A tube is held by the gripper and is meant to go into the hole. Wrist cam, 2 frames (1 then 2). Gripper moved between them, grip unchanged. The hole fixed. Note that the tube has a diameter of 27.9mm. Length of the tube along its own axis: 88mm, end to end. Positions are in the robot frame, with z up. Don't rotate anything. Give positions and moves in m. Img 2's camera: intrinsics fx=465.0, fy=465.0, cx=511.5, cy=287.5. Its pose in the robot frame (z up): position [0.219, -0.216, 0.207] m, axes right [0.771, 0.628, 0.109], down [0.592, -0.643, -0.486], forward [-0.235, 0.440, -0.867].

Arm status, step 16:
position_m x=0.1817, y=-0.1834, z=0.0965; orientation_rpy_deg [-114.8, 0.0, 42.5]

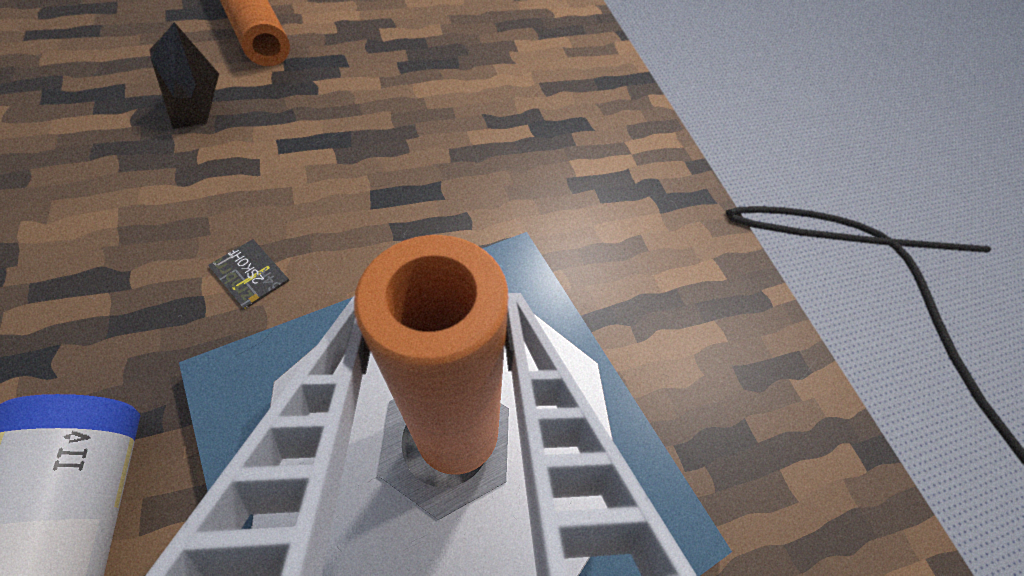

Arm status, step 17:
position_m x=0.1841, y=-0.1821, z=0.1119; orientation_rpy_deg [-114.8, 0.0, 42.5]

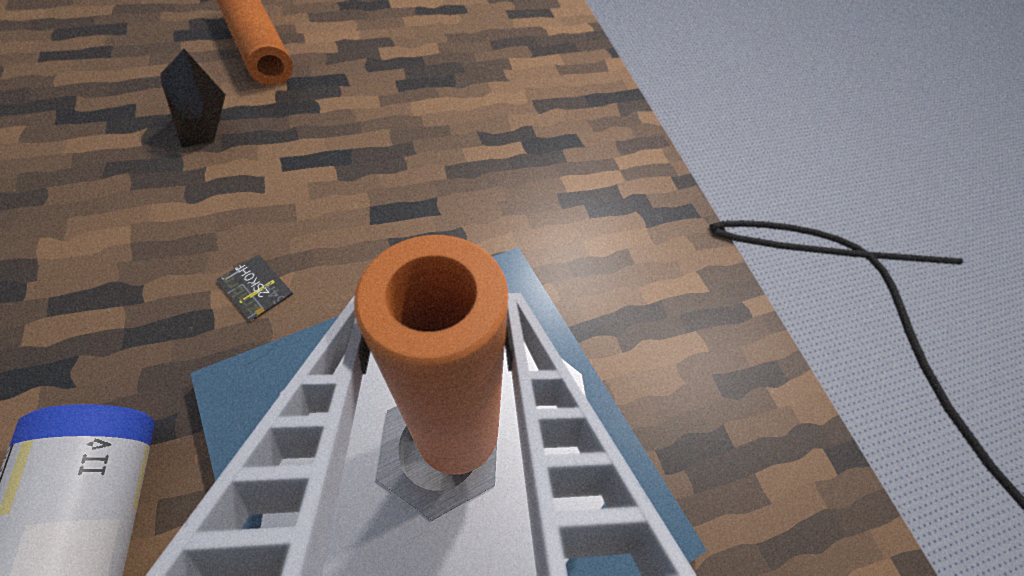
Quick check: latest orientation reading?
[-114.8, 0.0, 42.5]
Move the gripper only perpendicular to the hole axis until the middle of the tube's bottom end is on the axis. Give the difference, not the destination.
x=-0.0046, y=-0.0046, z=0.0000
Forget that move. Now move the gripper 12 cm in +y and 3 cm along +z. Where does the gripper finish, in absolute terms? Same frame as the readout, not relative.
x=0.1841, y=-0.0621, z=0.1419
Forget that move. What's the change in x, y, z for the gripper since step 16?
x=0.0024, y=0.0013, z=0.0154
